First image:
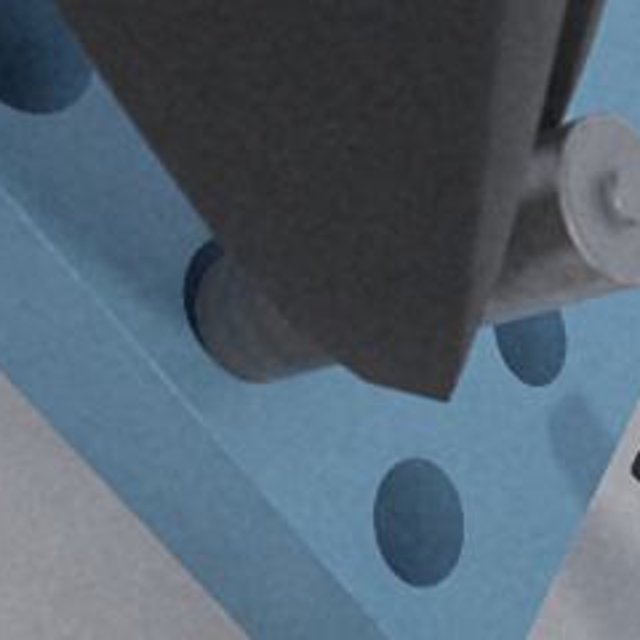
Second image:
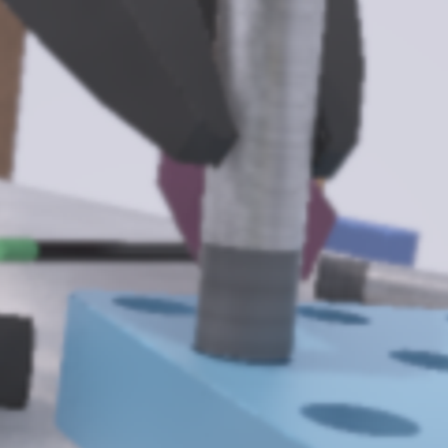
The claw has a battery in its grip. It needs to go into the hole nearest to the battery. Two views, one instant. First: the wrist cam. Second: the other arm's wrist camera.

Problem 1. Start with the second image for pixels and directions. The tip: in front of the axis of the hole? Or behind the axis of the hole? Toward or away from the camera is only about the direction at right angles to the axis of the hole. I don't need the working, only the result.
in front

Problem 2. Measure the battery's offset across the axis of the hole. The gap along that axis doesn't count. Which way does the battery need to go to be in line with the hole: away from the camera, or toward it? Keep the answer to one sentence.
It needs to go away from the camera.

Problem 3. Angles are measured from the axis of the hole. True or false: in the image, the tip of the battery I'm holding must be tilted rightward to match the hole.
False

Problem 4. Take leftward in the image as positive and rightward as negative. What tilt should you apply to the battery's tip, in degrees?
3°

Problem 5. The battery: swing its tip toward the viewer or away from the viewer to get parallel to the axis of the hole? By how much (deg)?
away, 1°

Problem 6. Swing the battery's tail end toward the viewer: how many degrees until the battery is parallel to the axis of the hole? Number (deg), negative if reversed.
1

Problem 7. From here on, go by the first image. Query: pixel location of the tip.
(252, 317)

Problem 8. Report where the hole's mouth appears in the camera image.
(241, 303)

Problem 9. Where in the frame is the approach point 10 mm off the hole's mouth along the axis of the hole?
(304, 283)

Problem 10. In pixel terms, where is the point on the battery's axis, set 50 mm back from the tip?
(622, 198)

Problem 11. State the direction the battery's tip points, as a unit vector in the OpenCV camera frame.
[-0.70, 0.19, 0.69]

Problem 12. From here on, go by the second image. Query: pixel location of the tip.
(243, 351)

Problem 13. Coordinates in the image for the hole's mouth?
(241, 353)

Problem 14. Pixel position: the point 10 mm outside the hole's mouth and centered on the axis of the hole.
(251, 285)

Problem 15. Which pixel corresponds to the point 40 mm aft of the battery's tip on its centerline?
(266, 63)

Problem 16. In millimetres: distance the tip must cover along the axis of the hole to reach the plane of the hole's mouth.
1 mm

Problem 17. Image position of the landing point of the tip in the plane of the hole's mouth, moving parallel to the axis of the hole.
(242, 356)

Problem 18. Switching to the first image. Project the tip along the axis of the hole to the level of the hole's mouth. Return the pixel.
(248, 318)
